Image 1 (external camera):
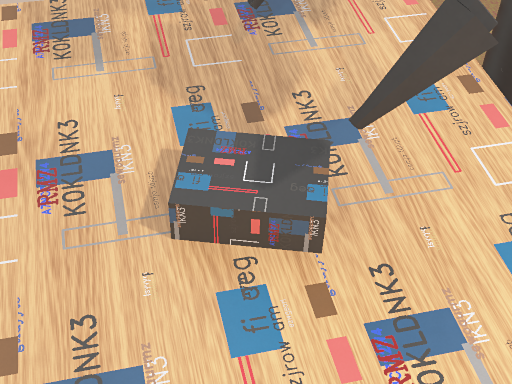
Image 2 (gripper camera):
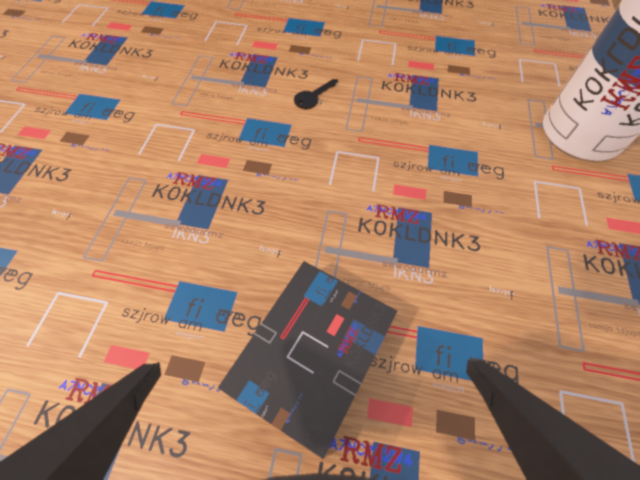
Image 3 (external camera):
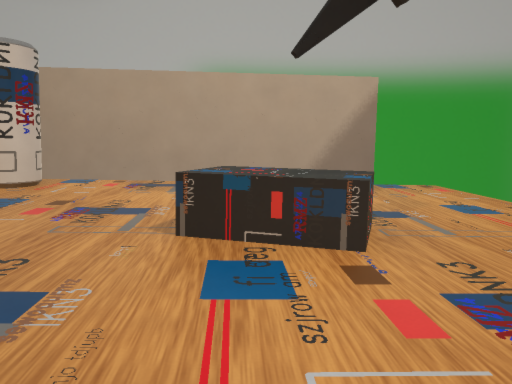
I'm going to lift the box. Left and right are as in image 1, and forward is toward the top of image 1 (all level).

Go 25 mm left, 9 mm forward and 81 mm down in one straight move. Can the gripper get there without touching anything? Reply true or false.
false
